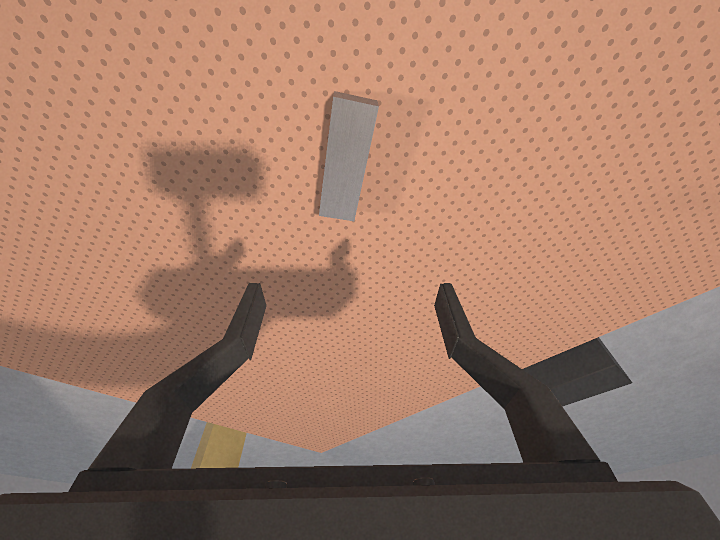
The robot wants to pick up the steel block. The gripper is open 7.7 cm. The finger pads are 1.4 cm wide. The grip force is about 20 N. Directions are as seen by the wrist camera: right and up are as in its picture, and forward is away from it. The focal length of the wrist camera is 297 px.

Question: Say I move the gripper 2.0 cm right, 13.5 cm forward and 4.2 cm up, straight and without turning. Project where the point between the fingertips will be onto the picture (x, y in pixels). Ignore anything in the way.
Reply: (378, 234)

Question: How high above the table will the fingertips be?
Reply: -1.8 cm

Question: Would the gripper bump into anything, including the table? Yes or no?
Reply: Yes

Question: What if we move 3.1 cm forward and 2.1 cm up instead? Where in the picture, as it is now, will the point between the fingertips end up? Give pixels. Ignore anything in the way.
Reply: (352, 252)

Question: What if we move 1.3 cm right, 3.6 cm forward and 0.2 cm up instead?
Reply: (376, 285)

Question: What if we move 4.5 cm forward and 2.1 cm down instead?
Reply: (353, 323)

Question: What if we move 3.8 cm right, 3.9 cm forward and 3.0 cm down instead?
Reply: (418, 340)

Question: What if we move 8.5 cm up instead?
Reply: (351, 103)

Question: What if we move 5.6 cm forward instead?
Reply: (353, 287)

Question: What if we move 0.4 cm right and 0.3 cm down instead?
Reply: (360, 300)
